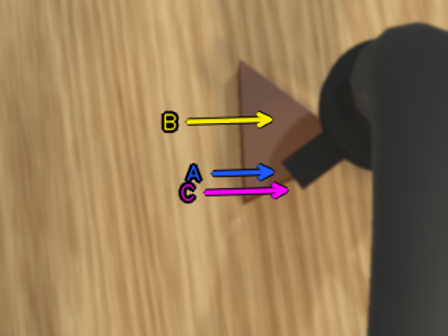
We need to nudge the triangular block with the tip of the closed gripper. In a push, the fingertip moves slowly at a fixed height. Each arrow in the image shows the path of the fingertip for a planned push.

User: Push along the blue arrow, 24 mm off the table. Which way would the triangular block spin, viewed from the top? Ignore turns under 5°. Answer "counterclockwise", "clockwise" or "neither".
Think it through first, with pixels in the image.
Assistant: The push goes from (213, 173) to (271, 171).
In the image, it goes mostly right.
The center of mass is at (277, 138).
The push's line passes below the center of mass.
Pushing right, below the center of mass, turns it counterclockwise.
Answer: counterclockwise
